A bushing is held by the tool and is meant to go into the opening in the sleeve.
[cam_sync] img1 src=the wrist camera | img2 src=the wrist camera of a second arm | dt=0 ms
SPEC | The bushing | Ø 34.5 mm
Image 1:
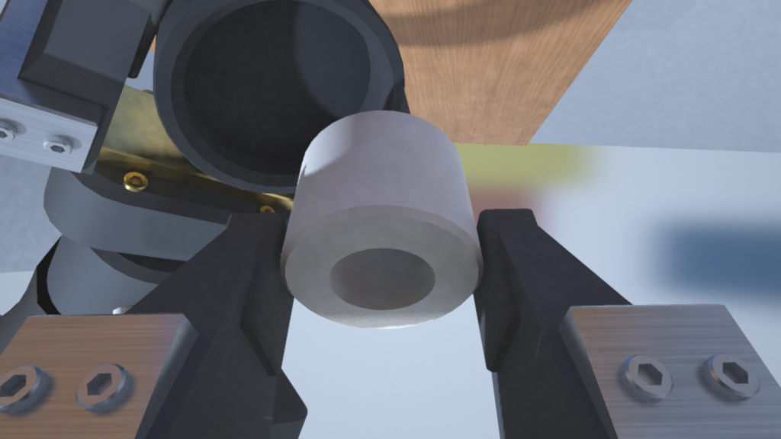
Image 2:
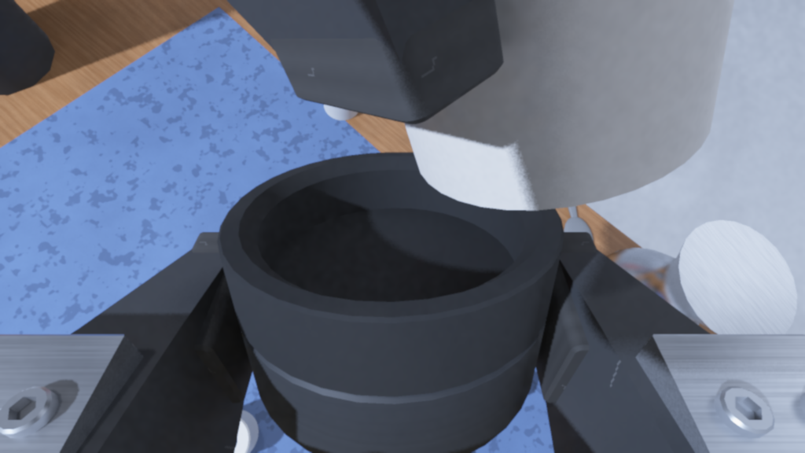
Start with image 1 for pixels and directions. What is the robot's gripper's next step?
Swing the bushing's tail end 17 deg right and 8 deg to the far side, pivoting on its leading end. Move the bushing 12 mm left and 16 mm to the near side. Then push it straight in.
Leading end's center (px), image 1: (382, 181)
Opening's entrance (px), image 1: (292, 107)
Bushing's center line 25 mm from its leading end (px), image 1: (382, 277)
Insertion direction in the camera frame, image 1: [-0.33, -0.73, 0.60]
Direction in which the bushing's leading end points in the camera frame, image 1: [-0.01, -0.73, 0.69]
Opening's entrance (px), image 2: (392, 206)
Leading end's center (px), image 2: (545, 124)
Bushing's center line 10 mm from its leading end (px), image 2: (538, 45)
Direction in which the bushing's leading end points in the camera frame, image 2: [0.29, 0.74, 0.60]
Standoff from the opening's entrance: 12 mm
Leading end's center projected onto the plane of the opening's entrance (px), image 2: (531, 209)
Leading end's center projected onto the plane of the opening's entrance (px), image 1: (366, 146)
